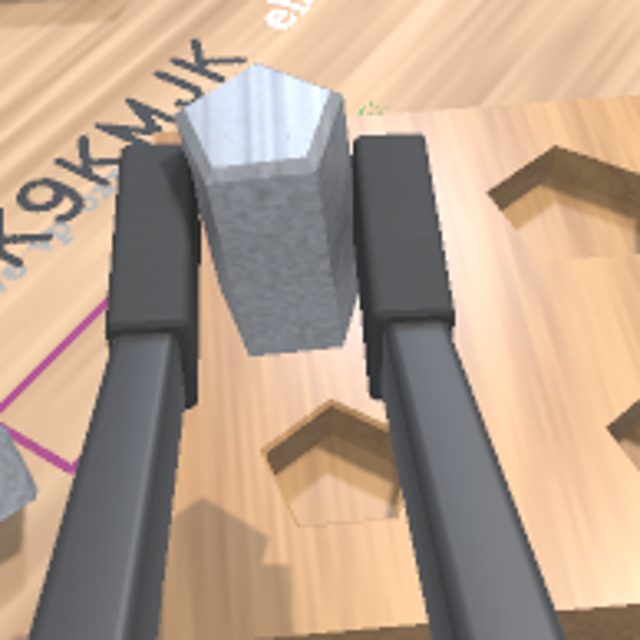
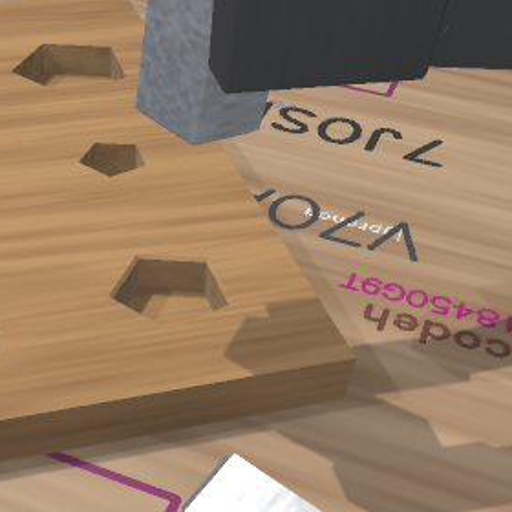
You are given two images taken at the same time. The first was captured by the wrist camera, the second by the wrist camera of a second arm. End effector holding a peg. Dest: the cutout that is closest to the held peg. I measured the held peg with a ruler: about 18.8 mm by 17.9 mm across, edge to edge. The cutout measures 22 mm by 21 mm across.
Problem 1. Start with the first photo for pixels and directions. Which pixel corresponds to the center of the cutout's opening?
[339, 464]

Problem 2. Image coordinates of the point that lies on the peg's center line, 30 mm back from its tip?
[262, 143]

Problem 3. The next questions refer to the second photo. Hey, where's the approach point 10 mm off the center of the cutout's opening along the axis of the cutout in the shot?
[173, 243]

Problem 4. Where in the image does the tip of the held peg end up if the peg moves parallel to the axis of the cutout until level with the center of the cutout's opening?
[183, 306]

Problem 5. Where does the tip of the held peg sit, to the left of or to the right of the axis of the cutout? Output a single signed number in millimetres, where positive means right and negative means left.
3

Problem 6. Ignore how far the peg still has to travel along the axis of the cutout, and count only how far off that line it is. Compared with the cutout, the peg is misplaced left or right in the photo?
Right

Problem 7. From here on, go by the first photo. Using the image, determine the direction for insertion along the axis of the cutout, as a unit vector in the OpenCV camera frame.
[0.03, 0.70, 0.71]

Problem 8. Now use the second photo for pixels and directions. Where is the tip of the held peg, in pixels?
[197, 114]

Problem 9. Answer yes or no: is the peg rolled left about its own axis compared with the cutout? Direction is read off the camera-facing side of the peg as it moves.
yes

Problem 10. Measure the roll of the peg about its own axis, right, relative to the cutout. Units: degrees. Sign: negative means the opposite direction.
-3

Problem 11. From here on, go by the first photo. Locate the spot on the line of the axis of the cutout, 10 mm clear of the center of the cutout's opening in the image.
[340, 425]

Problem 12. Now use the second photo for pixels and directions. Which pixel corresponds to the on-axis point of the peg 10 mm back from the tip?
[209, 50]

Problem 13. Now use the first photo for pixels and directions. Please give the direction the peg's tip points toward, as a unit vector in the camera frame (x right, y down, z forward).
[0.13, 0.64, 0.76]

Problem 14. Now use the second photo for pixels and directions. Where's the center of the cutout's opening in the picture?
[171, 287]

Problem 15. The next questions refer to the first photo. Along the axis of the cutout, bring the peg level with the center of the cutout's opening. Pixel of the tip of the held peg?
[299, 472]

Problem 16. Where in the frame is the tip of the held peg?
[294, 306]

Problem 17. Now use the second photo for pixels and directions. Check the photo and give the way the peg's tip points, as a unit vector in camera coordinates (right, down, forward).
[-0.12, 0.59, 0.80]

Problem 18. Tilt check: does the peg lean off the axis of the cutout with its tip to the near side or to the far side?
far side

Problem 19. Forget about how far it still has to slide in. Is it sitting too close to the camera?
Yes

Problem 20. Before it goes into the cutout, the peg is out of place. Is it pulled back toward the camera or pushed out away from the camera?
Pulled back

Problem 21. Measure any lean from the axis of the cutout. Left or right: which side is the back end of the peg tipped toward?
Right

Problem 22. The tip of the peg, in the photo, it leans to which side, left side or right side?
left
